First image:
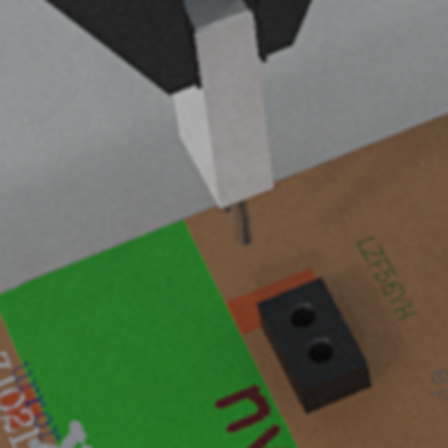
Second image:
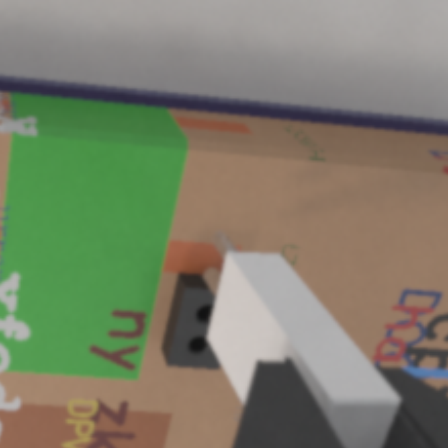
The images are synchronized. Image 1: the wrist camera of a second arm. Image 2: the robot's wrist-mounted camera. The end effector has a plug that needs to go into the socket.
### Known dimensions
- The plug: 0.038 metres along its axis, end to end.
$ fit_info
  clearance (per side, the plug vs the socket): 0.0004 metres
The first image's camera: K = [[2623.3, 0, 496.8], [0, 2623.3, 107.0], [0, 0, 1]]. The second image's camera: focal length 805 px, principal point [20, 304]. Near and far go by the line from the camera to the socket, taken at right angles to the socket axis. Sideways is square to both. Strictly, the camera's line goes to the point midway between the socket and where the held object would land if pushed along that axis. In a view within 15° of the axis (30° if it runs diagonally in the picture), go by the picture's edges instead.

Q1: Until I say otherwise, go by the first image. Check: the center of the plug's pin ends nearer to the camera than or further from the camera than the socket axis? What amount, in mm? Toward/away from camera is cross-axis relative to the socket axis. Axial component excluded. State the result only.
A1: further, 13 mm
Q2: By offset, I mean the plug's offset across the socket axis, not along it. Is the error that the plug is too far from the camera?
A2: Yes
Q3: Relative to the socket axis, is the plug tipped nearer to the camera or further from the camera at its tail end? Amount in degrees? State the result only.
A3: further, 1°
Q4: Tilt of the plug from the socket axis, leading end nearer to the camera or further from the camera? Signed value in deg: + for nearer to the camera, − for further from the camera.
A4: 1
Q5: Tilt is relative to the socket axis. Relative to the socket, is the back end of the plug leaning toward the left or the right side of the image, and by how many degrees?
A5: Toward the right side, 3 degrees
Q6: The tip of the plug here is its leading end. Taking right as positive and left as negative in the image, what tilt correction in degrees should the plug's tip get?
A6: 3°
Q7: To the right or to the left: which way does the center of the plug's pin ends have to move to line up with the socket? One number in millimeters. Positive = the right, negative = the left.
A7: 6
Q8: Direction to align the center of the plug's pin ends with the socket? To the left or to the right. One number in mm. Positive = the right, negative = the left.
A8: 6
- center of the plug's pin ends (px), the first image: [234, 222]
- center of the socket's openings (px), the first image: [311, 333]
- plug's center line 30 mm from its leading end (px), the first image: [209, 38]
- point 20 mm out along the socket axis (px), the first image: [291, 223]
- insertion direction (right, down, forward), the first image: [0.05, 0.63, 0.78]
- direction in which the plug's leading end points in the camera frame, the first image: [0.01, 0.65, 0.76]
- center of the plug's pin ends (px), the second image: [215, 256]
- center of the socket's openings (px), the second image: [202, 330]
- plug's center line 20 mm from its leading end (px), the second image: [272, 341]
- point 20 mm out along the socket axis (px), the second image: [242, 419]
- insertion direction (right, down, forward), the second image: [-0.04, -0.49, 0.87]
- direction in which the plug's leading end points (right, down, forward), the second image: [-0.09, -0.49, 0.87]
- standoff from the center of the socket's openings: 5 mm
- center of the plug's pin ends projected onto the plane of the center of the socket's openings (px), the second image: [205, 239]
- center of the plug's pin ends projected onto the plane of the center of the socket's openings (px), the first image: [240, 250]
